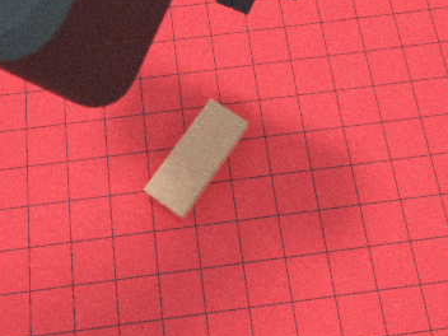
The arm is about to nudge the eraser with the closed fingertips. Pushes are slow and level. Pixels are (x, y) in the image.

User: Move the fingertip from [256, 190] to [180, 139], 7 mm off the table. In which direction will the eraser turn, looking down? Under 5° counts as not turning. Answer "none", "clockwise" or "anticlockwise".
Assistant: anticlockwise
